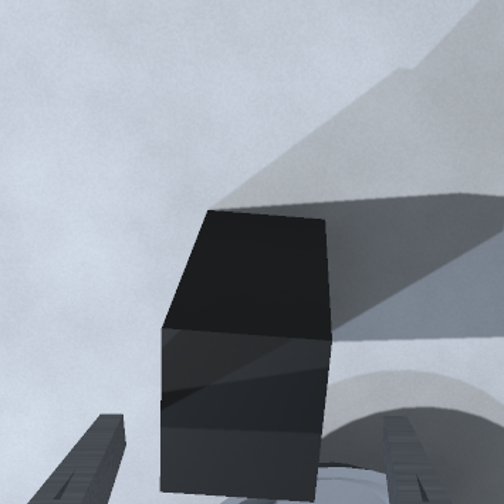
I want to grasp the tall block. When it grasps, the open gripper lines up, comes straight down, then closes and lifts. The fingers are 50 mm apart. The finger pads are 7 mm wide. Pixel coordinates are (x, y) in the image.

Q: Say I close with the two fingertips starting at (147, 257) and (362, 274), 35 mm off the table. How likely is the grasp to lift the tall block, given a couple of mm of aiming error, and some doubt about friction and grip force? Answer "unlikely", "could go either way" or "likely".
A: likely
